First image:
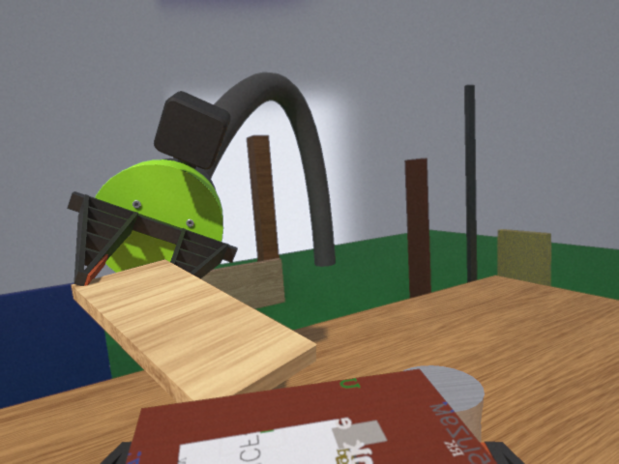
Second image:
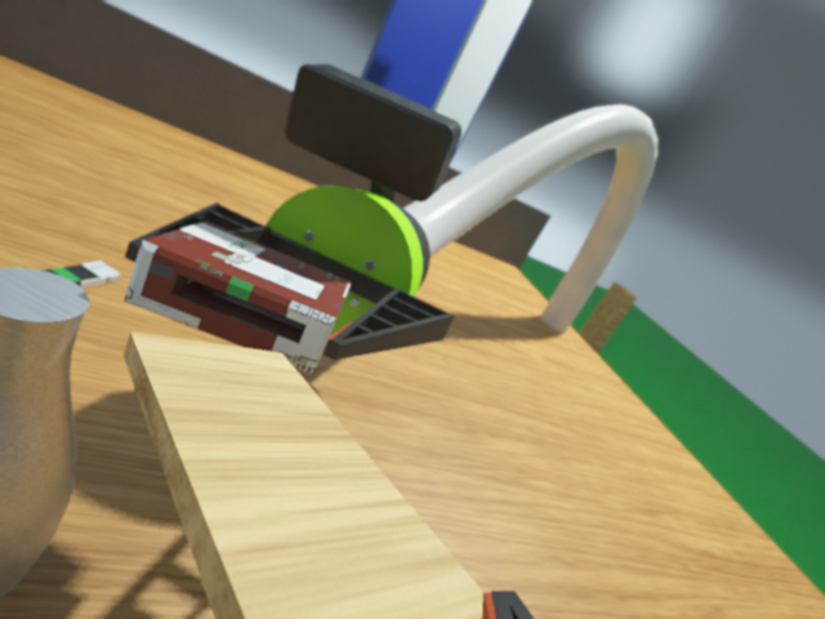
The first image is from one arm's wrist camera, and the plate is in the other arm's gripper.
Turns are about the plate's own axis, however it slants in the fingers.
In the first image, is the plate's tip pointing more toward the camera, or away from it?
Toward

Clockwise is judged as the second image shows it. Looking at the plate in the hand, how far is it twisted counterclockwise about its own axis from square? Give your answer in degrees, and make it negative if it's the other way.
-28

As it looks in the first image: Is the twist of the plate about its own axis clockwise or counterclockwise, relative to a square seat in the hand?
Counterclockwise
